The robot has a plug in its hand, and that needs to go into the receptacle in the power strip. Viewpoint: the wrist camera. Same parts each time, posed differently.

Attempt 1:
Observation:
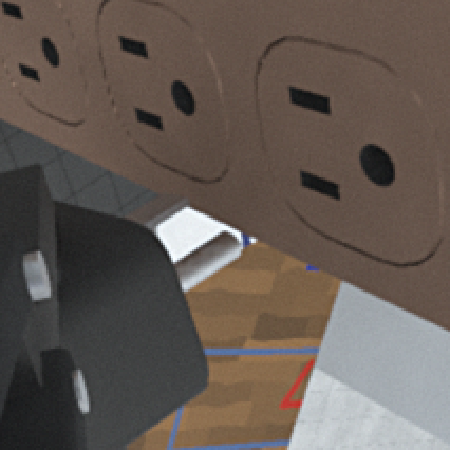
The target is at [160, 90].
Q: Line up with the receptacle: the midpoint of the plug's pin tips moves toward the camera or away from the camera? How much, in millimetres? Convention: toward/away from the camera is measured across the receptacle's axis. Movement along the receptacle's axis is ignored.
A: Toward, 3.8 mm
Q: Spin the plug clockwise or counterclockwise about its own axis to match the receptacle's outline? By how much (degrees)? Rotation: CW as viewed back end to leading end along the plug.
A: Clockwise, 9°
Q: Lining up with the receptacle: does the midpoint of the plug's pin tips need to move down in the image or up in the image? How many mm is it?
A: Up, 24.3 mm
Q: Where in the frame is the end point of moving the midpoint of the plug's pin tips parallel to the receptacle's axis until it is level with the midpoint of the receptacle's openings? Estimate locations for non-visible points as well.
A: [221, 229]
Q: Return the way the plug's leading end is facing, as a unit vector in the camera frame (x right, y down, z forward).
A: [0.80, -0.51, 0.32]

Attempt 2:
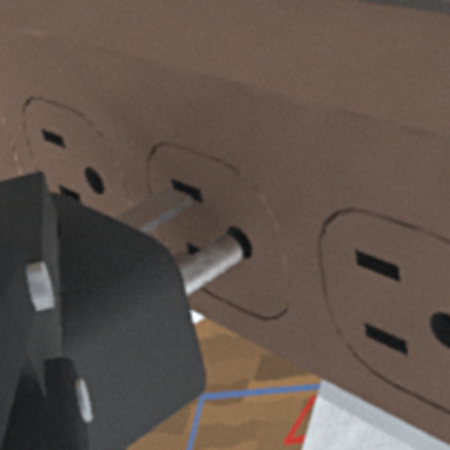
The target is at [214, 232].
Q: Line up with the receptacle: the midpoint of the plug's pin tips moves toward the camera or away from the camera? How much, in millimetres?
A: 0.0 mm
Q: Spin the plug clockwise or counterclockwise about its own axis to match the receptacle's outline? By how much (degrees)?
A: 0°
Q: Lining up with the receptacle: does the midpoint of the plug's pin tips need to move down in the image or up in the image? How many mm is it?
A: 0.0 mm
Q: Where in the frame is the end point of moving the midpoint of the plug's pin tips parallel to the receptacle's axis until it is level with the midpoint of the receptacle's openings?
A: [214, 232]
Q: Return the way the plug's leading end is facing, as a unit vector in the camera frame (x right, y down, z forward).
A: [0.80, -0.51, 0.32]

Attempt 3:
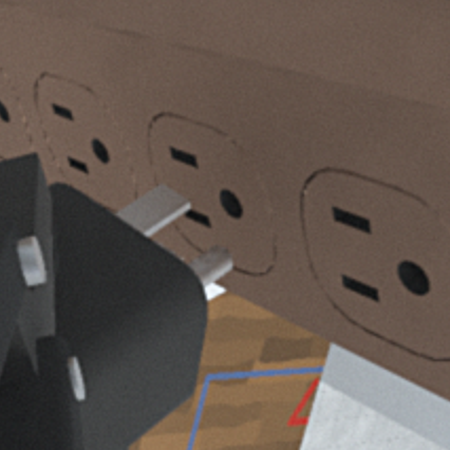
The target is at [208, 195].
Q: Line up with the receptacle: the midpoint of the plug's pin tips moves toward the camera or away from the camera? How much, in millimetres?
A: Away, 8.6 mm
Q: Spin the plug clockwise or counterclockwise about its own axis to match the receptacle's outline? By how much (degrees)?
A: Counterclockwise, 20°
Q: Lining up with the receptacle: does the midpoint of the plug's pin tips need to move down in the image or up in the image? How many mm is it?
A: Up, 5.2 mm
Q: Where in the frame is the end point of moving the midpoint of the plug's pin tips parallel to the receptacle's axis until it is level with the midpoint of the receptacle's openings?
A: [246, 206]
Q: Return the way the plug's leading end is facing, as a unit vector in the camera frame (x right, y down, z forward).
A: [0.73, -0.50, 0.46]

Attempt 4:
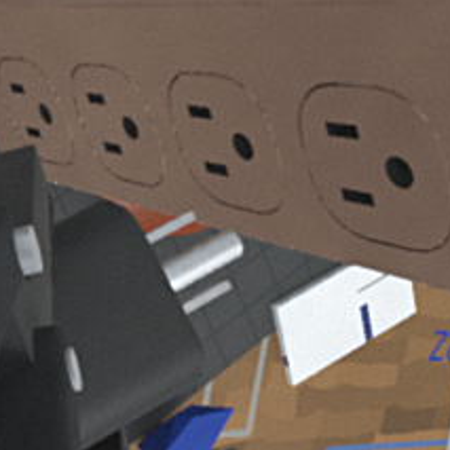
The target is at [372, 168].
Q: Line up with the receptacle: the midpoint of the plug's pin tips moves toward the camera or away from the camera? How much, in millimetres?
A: Toward, 3.0 mm
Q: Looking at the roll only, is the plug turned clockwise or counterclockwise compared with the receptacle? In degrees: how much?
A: Counterclockwise, 23°
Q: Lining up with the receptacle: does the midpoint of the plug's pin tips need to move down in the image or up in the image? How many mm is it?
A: Down, 2.5 mm
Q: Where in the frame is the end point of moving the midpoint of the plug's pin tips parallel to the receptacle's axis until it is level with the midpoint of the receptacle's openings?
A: [354, 161]
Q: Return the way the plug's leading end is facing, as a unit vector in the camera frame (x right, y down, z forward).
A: [0.84, -0.46, 0.27]

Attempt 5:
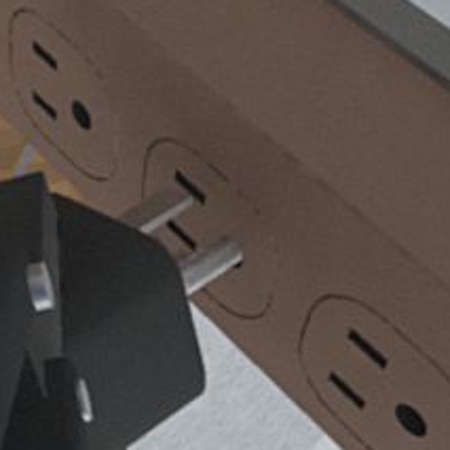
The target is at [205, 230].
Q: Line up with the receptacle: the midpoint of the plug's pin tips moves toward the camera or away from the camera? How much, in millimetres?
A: Away, 5.6 mm
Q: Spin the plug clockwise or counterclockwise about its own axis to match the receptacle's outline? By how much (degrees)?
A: Clockwise, 26°
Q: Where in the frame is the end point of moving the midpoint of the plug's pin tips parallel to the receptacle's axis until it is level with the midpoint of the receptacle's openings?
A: [223, 226]
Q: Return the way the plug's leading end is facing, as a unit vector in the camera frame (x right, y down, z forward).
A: [0.80, -0.51, 0.32]

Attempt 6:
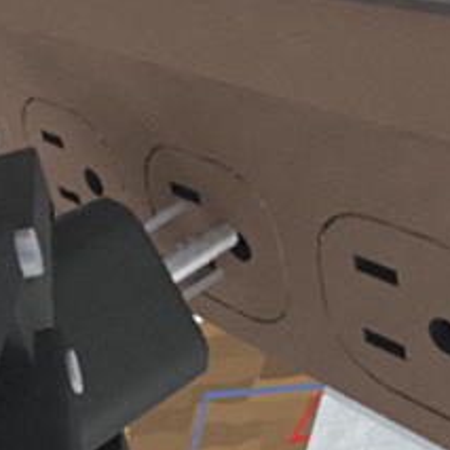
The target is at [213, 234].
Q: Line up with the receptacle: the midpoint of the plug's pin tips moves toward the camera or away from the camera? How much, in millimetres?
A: Toward, 0.1 mm
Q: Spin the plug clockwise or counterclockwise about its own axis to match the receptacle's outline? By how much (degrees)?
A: Clockwise, 29°
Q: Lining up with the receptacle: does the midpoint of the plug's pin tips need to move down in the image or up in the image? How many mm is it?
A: Down, 0.1 mm
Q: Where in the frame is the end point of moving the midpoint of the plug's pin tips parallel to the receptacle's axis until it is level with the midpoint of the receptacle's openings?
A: [212, 234]
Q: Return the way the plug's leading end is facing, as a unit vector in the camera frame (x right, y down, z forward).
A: [0.81, -0.51, 0.30]

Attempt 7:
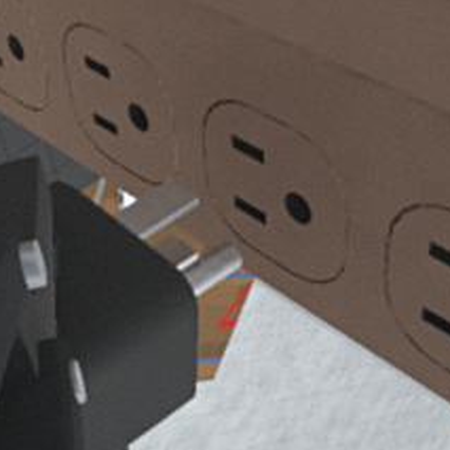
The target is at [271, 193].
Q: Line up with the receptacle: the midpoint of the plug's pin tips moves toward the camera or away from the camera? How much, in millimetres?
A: Toward, 3.6 mm
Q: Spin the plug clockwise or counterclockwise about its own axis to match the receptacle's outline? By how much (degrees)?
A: Counterclockwise, 6°
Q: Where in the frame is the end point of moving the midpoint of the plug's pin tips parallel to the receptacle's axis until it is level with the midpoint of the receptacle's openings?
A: [261, 199]
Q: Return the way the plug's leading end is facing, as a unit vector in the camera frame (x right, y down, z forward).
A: [0.79, -0.51, 0.33]

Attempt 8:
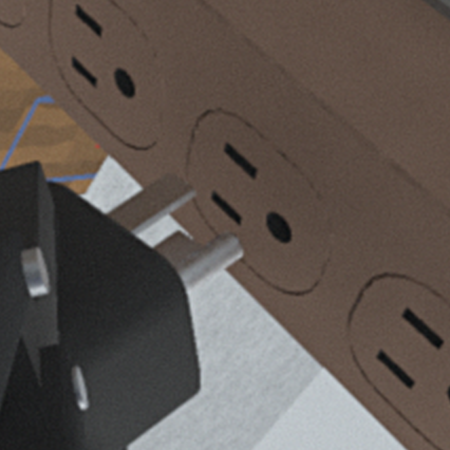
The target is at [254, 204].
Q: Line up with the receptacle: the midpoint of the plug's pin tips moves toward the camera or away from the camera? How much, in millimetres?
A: Away, 2.4 mm
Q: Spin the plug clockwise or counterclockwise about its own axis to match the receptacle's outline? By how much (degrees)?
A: Clockwise, 18°
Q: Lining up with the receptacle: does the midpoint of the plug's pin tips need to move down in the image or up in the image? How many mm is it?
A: Down, 1.1 mm
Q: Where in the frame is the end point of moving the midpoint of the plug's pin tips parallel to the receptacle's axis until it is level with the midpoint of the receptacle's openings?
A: [257, 194]
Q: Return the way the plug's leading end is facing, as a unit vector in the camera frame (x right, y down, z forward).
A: [0.79, -0.54, 0.27]
